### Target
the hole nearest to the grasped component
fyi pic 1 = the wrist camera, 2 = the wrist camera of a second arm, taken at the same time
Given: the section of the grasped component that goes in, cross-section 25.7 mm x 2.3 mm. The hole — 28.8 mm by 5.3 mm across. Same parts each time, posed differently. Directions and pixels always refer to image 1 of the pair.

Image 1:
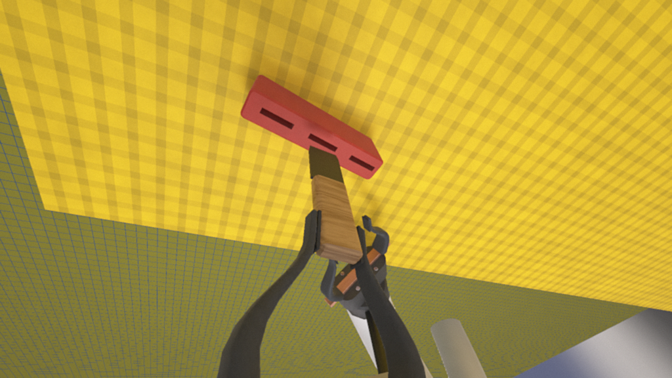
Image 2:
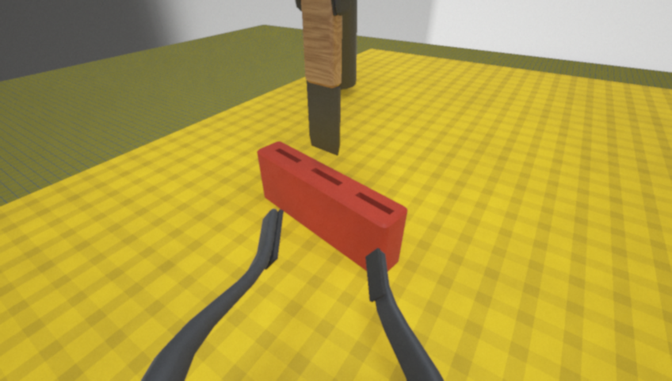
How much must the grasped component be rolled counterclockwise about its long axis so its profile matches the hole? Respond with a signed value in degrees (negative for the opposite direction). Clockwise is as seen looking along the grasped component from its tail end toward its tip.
-6
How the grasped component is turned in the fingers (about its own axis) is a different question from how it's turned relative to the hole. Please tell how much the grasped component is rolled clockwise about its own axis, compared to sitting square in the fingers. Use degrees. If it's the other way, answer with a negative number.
-6
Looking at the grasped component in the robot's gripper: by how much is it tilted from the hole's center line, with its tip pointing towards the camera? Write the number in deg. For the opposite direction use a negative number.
0
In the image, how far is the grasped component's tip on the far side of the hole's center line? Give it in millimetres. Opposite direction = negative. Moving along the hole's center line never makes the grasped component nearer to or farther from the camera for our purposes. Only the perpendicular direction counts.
-3
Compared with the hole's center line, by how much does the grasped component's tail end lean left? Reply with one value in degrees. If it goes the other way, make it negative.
0
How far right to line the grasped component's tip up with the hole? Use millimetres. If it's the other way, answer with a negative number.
1
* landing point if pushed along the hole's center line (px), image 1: (321, 140)

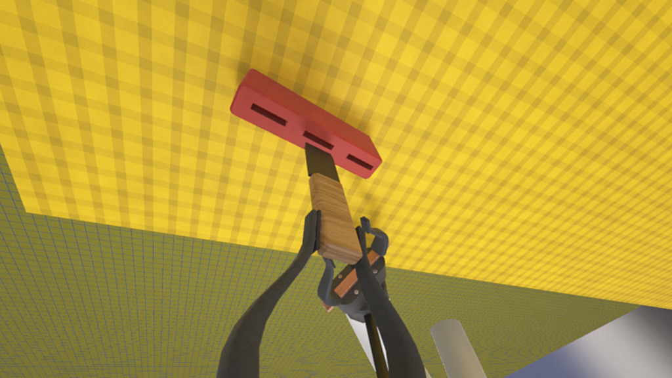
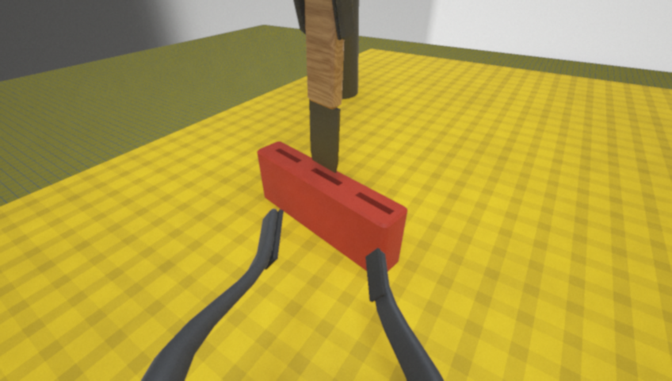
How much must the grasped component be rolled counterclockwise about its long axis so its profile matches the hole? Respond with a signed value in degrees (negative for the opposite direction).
0
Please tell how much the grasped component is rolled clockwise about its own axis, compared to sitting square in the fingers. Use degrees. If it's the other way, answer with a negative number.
0
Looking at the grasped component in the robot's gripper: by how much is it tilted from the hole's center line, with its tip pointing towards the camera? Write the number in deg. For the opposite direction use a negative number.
1
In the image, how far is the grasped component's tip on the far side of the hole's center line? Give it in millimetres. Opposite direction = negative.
2
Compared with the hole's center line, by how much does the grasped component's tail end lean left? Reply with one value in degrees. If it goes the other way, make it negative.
-2
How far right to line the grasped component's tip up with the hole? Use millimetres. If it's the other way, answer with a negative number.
1
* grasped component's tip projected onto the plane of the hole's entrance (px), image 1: (317, 143)

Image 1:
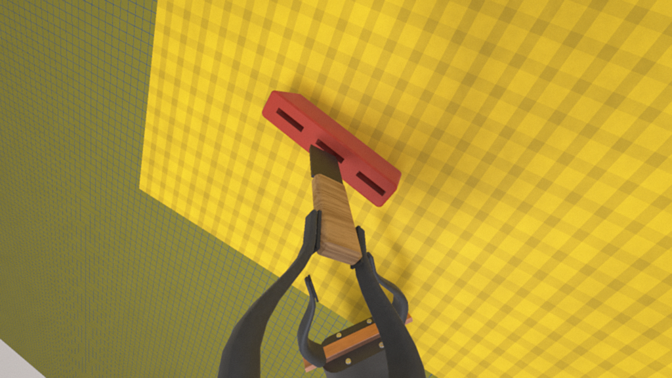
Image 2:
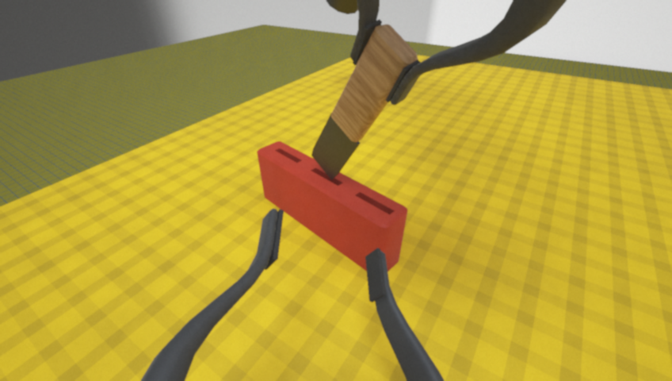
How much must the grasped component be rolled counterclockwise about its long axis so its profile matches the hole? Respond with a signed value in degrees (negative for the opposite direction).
0
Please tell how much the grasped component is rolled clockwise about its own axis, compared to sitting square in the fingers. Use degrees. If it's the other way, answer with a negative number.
0
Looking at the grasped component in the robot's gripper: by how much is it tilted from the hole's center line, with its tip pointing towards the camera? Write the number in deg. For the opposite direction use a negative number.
-16
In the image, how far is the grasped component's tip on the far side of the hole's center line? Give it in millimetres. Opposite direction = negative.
3
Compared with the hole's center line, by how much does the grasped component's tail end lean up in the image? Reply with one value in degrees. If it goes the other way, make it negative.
-28
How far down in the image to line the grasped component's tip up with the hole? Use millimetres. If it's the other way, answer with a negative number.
2
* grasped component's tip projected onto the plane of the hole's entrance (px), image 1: (325, 149)

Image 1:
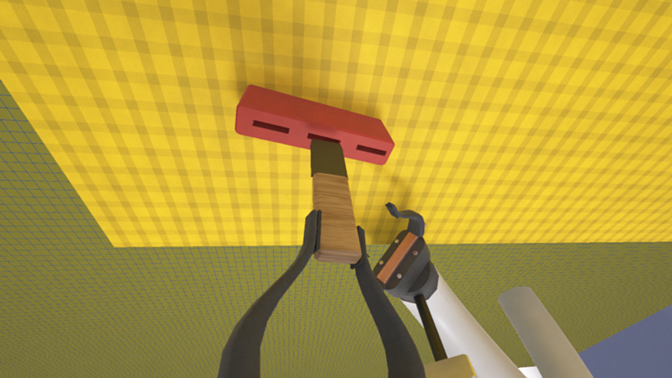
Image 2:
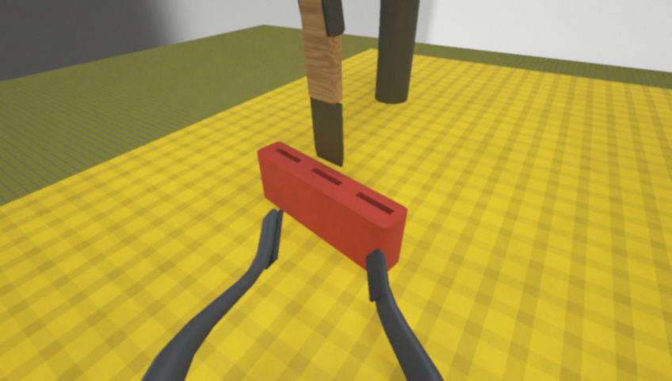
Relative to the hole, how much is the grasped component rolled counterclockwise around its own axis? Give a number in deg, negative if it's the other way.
3
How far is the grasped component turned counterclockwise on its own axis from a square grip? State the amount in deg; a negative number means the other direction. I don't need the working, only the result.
19
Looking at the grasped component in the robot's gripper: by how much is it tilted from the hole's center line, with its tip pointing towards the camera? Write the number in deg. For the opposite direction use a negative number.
3
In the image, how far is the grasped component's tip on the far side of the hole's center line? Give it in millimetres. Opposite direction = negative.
-3
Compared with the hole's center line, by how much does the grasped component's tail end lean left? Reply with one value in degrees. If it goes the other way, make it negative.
1
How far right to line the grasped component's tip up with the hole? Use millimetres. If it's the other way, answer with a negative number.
-1
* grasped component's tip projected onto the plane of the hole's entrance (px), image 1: (325, 135)

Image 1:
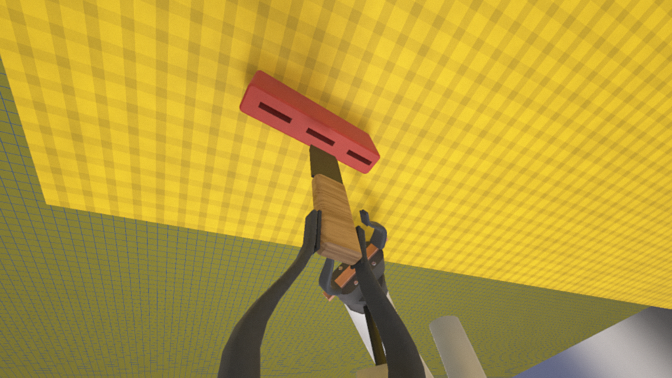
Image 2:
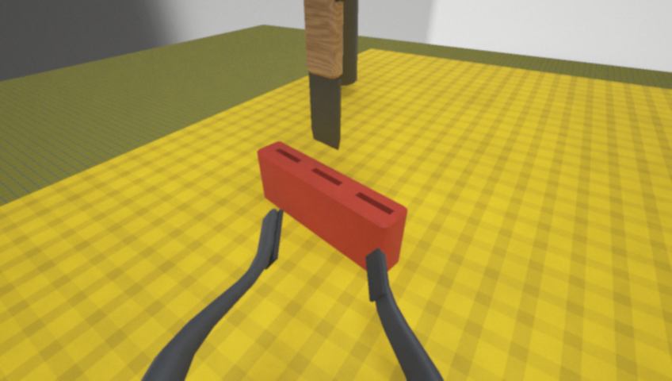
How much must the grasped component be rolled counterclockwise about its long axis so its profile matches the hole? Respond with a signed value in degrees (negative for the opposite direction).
0
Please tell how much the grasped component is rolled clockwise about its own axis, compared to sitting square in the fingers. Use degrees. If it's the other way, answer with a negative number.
0
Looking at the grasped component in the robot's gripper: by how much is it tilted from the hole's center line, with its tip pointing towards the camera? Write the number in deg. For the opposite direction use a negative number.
0
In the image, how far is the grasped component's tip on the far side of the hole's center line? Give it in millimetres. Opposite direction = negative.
0
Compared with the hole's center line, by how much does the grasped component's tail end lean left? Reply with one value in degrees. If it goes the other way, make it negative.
0
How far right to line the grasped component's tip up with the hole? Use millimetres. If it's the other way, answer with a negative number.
0
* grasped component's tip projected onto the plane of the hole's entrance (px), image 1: (320, 137)

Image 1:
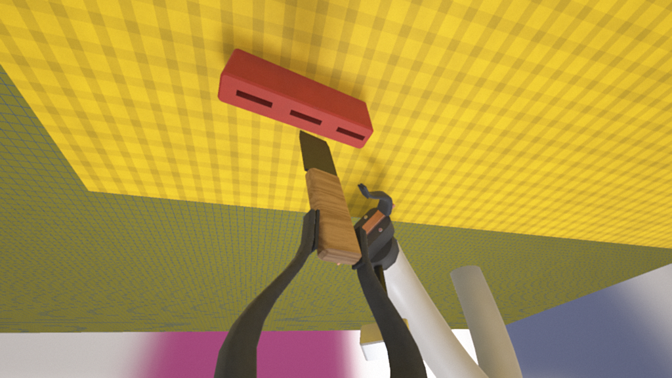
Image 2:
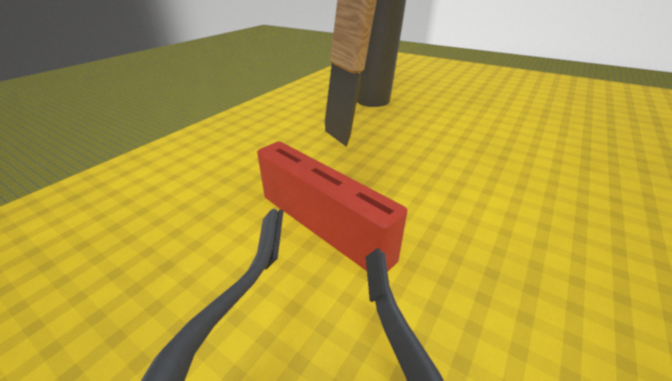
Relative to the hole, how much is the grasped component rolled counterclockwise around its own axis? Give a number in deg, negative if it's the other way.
-9
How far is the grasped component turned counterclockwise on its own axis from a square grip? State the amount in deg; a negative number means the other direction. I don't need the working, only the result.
0
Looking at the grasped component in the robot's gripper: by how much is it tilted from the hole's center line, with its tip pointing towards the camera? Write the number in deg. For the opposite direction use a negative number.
-3
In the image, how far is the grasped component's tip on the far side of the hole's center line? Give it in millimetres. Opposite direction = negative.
-3
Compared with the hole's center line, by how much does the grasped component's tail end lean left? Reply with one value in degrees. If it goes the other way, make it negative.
-7
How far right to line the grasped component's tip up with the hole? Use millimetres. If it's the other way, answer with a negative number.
-6
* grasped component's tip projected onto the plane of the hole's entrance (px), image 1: (313, 115)
